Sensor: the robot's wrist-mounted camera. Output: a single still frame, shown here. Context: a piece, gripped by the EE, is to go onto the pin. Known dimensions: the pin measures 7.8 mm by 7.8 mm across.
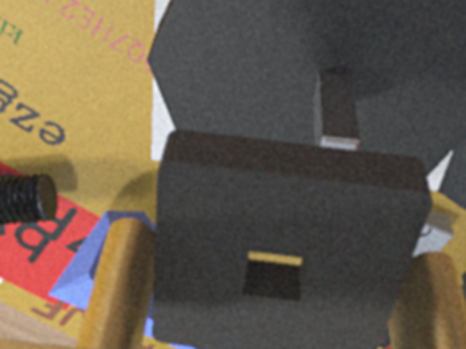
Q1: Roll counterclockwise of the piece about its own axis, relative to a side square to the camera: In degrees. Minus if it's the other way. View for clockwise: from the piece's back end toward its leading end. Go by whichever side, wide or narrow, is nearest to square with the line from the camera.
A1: -6
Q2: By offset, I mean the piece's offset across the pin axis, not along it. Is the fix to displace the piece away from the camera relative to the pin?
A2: Yes
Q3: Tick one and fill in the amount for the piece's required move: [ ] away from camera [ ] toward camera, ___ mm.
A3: Away from camera, 14.1 mm
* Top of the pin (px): (337, 155)
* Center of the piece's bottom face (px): (277, 240)
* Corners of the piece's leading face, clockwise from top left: (167, 126), (428, 157), (366, 333), (159, 305)
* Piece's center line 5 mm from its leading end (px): (276, 261)
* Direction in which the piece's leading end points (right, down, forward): [0.13, -0.67, 0.73]
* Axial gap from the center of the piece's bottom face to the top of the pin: 43.7 mm
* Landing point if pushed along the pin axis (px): (280, 101)
